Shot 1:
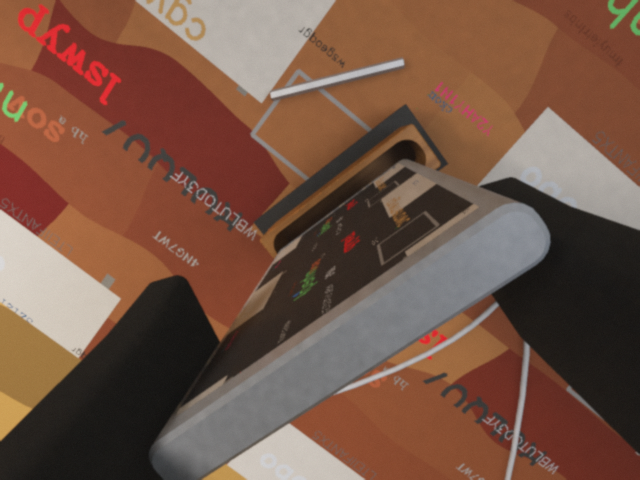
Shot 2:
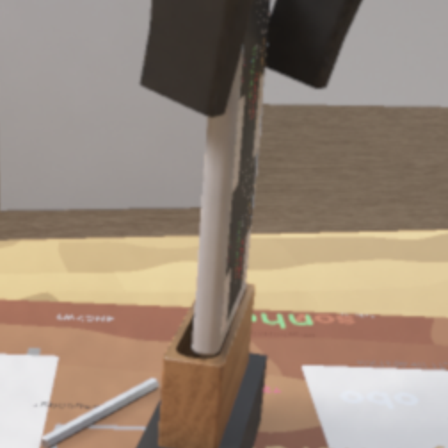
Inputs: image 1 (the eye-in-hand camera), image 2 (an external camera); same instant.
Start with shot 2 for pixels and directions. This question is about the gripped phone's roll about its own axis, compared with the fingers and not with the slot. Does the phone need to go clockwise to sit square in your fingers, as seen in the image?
Yes

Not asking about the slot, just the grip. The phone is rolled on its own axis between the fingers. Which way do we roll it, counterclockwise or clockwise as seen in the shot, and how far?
Clockwise, 20°

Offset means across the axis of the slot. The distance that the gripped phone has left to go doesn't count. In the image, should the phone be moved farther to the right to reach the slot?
No

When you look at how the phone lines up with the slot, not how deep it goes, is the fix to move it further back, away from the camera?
Yes

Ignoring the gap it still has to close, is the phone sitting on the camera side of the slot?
Yes

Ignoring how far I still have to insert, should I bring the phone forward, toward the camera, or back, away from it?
I should bring it back.
